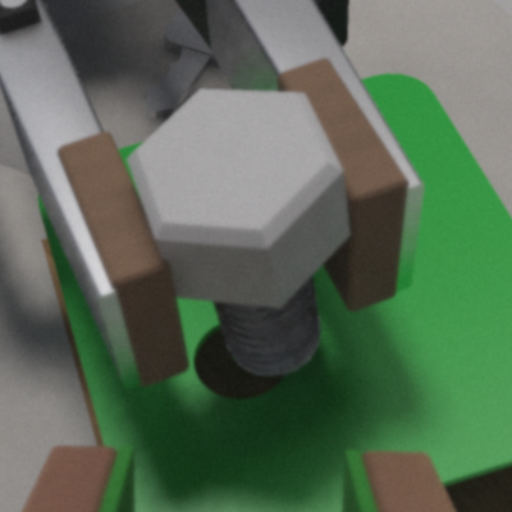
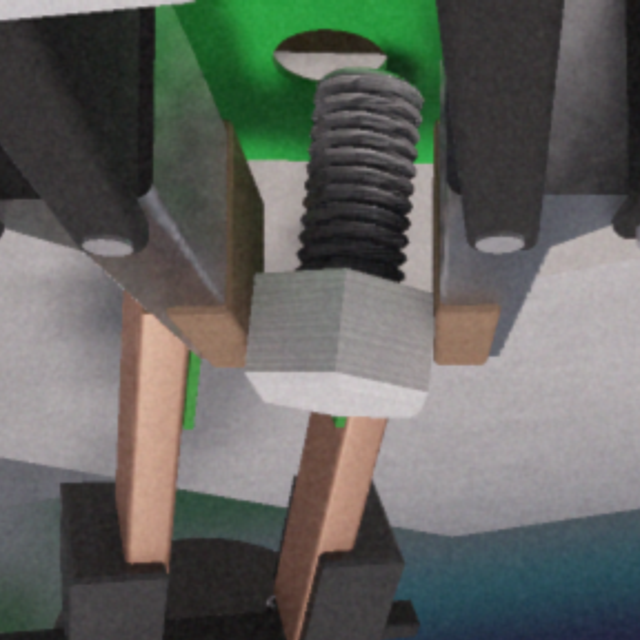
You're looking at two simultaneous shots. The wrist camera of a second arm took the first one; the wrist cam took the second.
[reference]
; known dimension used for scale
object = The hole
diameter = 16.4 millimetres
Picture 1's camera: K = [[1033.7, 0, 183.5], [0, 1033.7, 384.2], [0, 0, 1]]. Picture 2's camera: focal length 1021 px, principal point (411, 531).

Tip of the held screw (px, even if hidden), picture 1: (274, 336)
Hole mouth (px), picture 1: (241, 357)
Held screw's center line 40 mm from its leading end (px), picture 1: (236, 183)
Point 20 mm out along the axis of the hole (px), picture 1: (232, 284)
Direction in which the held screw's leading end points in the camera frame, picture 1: [0.20, 0.46, 0.86]
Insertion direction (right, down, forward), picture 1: [0.11, 0.53, 0.84]
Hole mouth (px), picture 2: (329, 61)
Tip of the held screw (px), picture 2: (369, 92)
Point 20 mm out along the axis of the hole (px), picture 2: (329, 196)
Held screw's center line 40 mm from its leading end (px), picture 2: (340, 365)
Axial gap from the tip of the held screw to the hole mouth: 4.2 mm
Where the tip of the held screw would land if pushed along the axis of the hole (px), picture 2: (369, 65)
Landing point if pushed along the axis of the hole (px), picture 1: (275, 350)
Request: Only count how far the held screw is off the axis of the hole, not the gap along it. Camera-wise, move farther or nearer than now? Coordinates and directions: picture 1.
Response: Nearer
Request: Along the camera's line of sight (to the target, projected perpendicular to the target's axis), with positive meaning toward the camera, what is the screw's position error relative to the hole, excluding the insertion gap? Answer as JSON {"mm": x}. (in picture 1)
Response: {"mm": -0.8}
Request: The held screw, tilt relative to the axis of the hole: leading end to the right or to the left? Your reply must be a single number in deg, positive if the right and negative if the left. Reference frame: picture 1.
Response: 5
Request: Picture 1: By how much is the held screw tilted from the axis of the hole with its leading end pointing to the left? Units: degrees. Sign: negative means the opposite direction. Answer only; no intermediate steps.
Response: -5
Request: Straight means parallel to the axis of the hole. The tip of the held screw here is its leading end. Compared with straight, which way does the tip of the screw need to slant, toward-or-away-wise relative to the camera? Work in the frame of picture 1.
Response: Toward the camera
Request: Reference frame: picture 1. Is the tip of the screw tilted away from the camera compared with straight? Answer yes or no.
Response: yes
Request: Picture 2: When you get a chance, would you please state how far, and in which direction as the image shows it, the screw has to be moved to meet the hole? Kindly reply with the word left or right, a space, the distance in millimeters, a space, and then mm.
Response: left 5.7 mm
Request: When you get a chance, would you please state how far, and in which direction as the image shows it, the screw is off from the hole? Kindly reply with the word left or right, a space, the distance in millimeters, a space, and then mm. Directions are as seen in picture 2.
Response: right 5.7 mm
